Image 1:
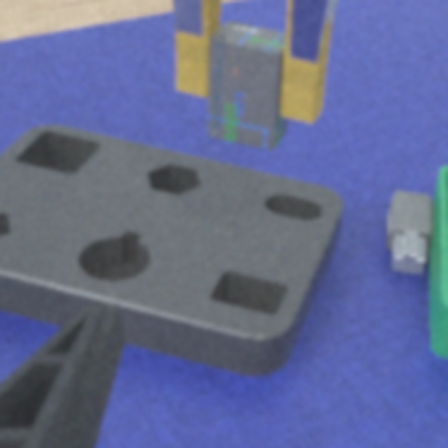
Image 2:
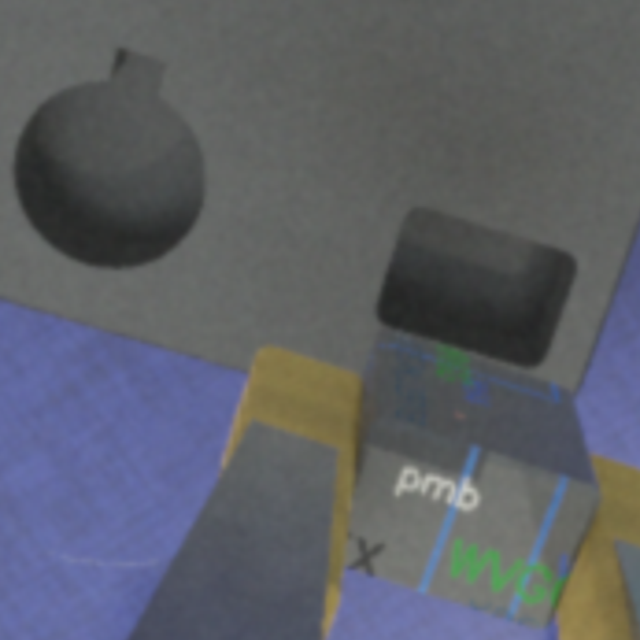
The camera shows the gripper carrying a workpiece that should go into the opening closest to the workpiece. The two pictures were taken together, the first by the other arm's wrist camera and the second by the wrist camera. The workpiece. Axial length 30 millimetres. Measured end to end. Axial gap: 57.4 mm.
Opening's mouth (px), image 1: (249, 292)
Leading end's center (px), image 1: (247, 134)
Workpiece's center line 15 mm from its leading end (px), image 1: (250, 86)
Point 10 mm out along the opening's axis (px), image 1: (250, 269)
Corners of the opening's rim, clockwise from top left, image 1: (224, 269), (289, 285), (275, 316), (207, 299)
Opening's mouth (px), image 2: (475, 289)
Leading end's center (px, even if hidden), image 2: (455, 420)
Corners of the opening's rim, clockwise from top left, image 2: (408, 202), (582, 256), (540, 373), (370, 321)
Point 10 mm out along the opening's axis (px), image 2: (477, 311)
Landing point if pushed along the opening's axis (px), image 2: (449, 265)
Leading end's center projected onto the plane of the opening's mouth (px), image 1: (239, 285)
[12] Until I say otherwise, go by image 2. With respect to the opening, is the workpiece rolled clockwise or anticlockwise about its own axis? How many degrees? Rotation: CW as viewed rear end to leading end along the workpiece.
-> Clockwise, 2 degrees
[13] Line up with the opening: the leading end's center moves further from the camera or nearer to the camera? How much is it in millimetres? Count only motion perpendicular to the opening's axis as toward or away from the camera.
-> Further, 3.4 mm
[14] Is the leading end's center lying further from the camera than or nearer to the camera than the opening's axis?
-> Nearer
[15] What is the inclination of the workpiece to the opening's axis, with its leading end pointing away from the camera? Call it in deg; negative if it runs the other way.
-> 2
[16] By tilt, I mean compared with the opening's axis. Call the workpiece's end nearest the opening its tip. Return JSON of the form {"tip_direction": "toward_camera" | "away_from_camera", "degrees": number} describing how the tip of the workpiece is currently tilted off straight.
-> {"tip_direction": "away_from_camera", "degrees": 2}
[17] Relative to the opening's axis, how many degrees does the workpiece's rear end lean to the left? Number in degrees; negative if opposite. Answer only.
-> -1
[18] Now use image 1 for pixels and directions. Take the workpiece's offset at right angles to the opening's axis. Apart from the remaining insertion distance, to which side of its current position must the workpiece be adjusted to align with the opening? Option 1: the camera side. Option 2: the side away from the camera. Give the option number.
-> 1
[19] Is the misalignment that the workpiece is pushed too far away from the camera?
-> Yes
